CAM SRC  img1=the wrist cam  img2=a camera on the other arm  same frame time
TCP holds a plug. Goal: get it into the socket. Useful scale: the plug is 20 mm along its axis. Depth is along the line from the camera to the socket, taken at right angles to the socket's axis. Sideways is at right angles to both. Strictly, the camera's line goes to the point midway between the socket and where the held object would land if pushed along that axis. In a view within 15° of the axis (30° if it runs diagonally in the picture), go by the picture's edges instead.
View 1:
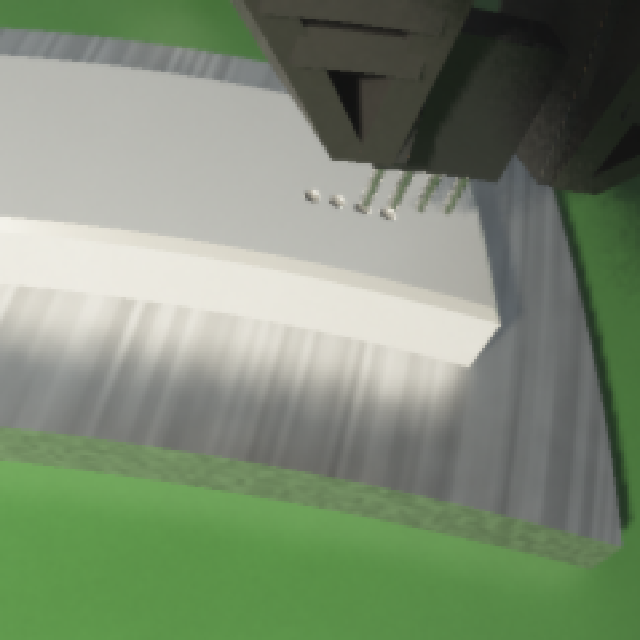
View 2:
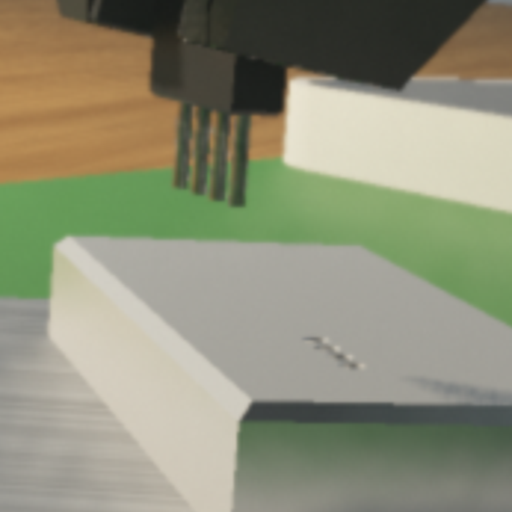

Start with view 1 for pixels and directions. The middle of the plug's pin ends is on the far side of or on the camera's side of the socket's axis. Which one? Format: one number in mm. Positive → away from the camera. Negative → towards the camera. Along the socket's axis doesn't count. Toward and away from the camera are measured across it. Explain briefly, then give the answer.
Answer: View 1: bottom at (406, 206), socket at (350, 204)
View 2: bottom at (207, 196), socket at (333, 352)
Let g be the gap along the axis, d the offset away from view 1's camera, and s the offset to the right in view 1
s ≈ 4.5 mm
In view 1 it looks 2.0 mm out along the axis: 0.76 g + 0.65 d - 0.02 s = 2.0
In view 2 it looks -8.4 mm across the axis (right is positive): 1.0 d - 0.05 s = -8.4
Solving: g = 9.7 mm, d = -8.2 mm
=> -8.2
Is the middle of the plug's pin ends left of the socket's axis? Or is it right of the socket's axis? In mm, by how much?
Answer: Right, 4.5 mm
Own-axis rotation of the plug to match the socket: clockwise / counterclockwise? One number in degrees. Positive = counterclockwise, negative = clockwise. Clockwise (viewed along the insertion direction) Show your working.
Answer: Across its bottom, its midline runs from (360, 203) to (450, 211)
Matched to the socket, that would run from (357, 194) to (453, 219)
So it's rolled about 13° counterclockwise
=> -13
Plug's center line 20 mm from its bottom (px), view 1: (493, 25)
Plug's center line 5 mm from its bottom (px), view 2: (213, 115)
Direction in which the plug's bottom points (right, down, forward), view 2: [-0.07, 0.99, 0.15]
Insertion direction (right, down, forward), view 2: [-0.07, 0.99, 0.15]
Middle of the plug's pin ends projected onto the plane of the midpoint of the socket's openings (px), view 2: (196, 353)
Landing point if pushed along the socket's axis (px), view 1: (370, 277)
